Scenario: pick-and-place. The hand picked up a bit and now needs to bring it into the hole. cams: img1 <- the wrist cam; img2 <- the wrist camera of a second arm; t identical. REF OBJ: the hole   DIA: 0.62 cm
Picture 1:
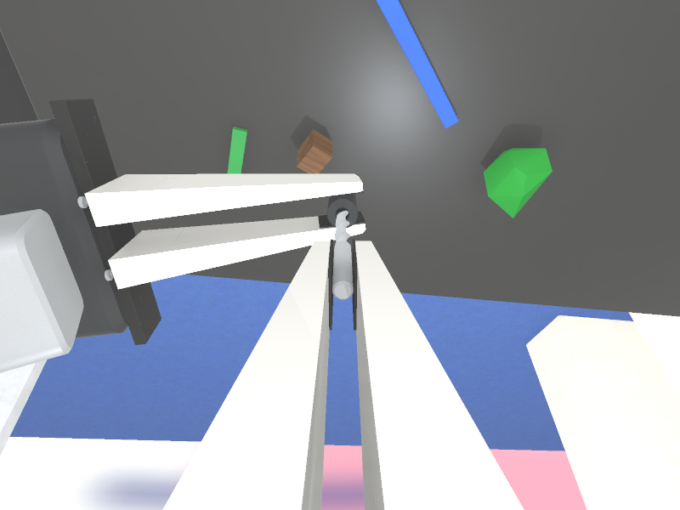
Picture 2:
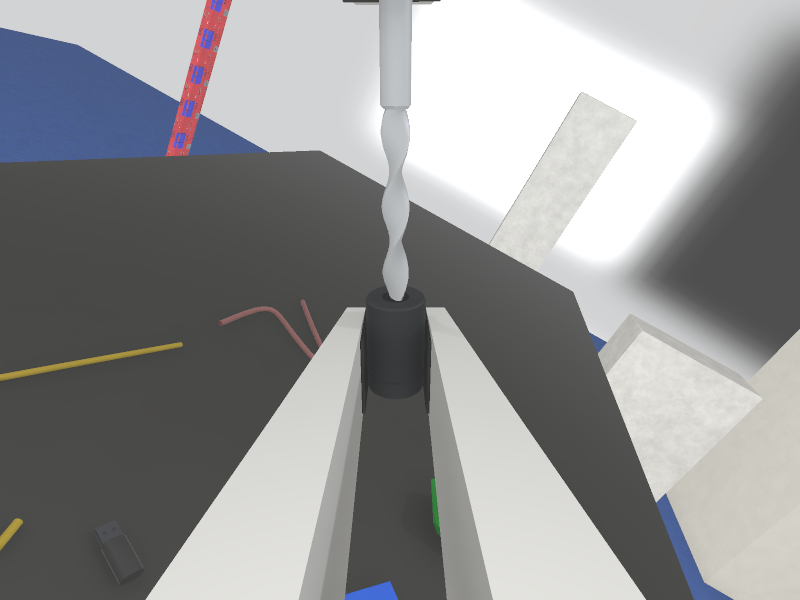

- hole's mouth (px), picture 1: (342, 214)
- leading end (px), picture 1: (342, 214)
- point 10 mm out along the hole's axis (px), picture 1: (342, 221)
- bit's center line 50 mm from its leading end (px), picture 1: (342, 260)
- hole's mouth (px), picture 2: (395, 296)
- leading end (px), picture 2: (395, 295)
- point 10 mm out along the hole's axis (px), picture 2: (395, 254)
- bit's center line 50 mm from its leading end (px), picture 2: (395, 44)
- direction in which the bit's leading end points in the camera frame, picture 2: [0.00, 0.90, 0.43]
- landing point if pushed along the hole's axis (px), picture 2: (395, 296)
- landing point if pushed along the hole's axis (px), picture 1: (342, 214)

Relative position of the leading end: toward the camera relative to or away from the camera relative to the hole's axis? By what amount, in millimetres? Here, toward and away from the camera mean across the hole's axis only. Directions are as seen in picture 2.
0.0 mm

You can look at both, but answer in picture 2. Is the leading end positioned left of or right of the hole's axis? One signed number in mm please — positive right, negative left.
0.0

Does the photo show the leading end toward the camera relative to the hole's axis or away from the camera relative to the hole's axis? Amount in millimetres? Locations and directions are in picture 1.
0.0 mm
